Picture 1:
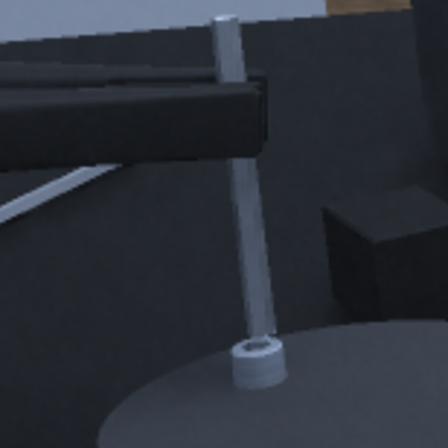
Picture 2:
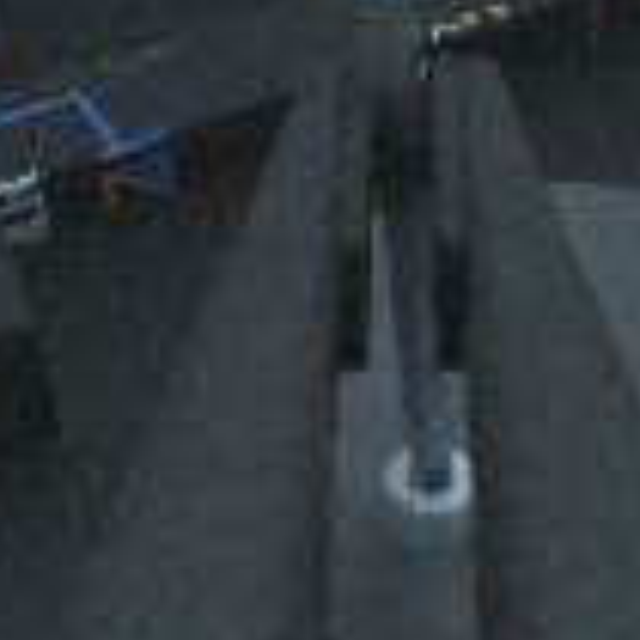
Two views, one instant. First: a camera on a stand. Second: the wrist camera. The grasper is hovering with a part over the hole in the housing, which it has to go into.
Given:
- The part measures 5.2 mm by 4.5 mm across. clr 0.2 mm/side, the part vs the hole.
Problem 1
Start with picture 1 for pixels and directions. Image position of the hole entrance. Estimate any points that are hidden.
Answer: [256, 345]
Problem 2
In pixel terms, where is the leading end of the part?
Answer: [262, 334]
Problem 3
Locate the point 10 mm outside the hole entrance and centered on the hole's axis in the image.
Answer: [249, 292]
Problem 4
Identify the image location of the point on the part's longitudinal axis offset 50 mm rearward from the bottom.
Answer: [229, 60]
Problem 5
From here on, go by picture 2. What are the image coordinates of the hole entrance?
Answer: [431, 476]
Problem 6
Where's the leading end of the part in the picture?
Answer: [431, 455]
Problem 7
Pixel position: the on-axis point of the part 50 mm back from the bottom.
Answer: [393, 52]
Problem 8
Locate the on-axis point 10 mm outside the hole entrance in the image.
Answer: [432, 411]
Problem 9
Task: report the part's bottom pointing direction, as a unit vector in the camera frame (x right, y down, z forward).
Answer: [0.07, 0.80, 0.59]
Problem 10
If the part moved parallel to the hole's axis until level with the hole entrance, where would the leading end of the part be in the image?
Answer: [431, 466]
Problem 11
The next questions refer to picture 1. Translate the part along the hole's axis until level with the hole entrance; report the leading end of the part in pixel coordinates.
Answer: [263, 344]
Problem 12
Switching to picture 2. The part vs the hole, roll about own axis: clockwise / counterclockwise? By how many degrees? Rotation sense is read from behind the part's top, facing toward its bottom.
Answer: Can't tell exactly from this view: somewhere between 12° clockwise and 17° counterclockwise. A closer look or another angle would help.
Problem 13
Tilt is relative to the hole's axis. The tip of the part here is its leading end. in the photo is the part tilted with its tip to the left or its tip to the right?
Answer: right
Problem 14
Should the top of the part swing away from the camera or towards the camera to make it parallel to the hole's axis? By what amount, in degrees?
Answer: 0°
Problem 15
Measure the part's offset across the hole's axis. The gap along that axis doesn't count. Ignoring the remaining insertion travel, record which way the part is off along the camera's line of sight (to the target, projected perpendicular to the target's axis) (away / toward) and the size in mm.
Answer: Away, 1.4 mm
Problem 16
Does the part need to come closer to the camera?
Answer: Yes.
